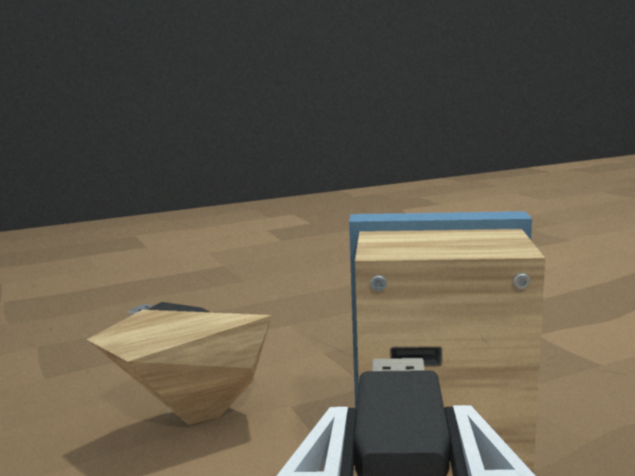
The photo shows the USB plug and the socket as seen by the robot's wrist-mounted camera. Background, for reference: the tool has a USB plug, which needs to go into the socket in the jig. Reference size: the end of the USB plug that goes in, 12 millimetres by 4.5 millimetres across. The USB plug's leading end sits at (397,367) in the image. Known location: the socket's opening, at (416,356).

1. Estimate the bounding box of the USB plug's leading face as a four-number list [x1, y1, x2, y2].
[372, 357, 423, 376]
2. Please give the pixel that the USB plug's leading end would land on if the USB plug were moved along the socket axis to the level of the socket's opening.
(397,353)
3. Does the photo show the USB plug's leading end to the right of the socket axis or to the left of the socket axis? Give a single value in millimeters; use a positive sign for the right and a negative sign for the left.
-4.6
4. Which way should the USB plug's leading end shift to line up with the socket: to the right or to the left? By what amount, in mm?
4.6 mm right
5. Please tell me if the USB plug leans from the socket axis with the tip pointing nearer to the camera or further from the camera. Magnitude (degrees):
3° further
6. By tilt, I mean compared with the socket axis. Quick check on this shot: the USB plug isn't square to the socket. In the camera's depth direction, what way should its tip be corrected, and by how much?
Toward the camera, 3°
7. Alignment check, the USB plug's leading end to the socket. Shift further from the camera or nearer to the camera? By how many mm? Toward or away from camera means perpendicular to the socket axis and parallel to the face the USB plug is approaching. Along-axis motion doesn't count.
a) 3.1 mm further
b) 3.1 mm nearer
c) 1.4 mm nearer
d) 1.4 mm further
d
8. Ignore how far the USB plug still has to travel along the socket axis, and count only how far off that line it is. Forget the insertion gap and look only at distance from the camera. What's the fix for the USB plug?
Move it away from the camera.
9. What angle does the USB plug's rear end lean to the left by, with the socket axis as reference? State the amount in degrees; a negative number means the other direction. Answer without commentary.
0
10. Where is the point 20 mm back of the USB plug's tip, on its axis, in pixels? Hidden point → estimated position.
(399,405)
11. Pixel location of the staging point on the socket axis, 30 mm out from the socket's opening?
(422,419)
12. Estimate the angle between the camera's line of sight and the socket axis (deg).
25
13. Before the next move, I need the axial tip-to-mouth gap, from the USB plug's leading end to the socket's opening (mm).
7.8
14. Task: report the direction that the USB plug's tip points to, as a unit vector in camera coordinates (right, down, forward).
[0.01, -0.24, 0.97]
